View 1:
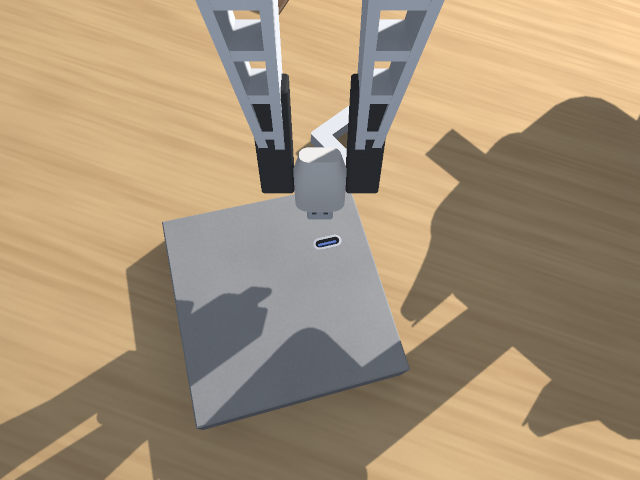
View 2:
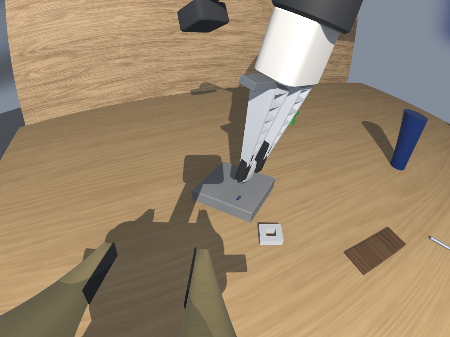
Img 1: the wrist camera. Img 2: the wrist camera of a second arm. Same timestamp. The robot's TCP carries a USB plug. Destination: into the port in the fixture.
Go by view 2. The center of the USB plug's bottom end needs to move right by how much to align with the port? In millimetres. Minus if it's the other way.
-3

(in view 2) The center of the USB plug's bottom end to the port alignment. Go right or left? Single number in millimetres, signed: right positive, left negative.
-3

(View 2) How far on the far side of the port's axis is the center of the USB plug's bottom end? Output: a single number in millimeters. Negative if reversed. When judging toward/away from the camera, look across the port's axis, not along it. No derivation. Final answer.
2

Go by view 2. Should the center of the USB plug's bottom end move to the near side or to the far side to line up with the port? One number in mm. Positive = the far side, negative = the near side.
-2

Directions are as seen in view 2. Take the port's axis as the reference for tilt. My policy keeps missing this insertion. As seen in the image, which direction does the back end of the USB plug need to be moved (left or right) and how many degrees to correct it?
Left, 13 degrees

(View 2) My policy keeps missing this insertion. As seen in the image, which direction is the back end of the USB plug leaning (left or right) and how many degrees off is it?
Right, 13 degrees

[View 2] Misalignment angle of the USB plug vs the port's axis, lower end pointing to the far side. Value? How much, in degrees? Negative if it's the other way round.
5

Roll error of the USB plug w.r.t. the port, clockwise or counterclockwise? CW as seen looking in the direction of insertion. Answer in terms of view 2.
clockwise

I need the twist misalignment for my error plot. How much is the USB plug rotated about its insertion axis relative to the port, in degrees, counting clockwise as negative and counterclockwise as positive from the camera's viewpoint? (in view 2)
-16°
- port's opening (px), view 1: [327, 242]
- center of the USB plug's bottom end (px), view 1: [320, 217]
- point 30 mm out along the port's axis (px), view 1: [335, 203]
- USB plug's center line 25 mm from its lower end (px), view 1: [320, 161]
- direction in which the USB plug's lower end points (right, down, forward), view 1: [0.00, 0.59, 0.81]
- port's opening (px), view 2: [238, 197]
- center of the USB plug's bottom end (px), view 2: [243, 182]
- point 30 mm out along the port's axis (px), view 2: [240, 174]
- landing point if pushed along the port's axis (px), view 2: [241, 196]
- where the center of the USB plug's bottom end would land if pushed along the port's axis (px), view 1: [316, 239]
